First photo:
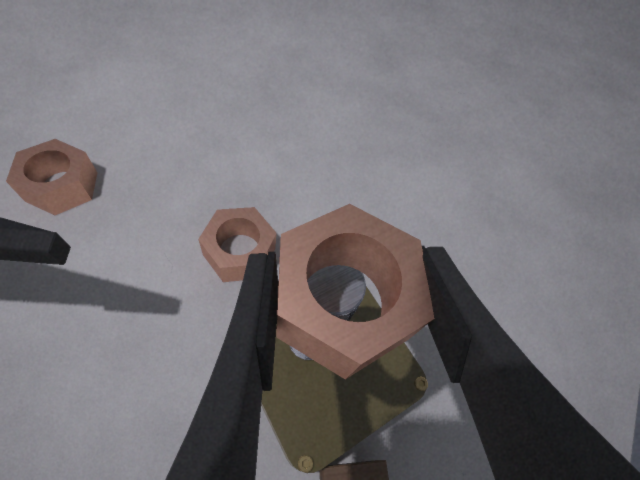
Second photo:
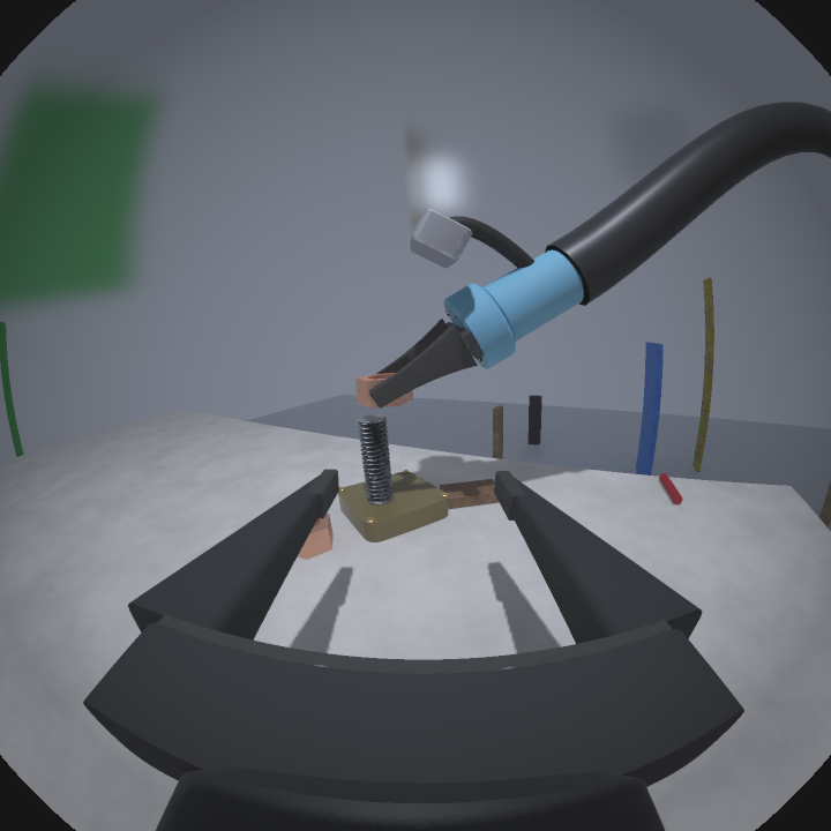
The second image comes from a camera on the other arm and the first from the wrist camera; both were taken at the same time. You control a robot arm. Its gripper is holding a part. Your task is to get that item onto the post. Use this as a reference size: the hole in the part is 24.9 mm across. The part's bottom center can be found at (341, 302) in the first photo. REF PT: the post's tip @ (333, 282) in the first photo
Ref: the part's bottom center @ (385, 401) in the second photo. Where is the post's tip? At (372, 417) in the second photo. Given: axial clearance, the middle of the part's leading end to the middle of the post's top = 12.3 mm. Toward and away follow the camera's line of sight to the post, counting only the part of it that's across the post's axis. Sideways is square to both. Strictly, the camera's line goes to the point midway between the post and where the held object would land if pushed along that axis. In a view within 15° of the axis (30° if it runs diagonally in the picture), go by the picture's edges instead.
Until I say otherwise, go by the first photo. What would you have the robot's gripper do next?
Shift the part 5.0 mm left and 10.7 mm farther from the camera. Then push it straight on.

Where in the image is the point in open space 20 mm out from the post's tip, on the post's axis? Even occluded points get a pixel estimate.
(345, 256)

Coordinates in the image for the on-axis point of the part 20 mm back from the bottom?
(354, 275)

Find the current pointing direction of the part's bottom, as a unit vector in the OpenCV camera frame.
[-0.10, 0.50, 0.86]

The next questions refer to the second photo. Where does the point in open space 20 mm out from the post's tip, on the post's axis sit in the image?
(369, 393)

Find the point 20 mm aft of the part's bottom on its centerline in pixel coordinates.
(383, 376)

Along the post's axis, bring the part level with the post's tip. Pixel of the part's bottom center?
(386, 416)

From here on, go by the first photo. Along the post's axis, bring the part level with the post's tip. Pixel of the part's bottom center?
(334, 315)

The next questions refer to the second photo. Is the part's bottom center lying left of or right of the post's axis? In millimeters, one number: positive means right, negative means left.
11.7

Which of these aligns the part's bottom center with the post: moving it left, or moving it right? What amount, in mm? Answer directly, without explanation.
Left, 11.7 mm
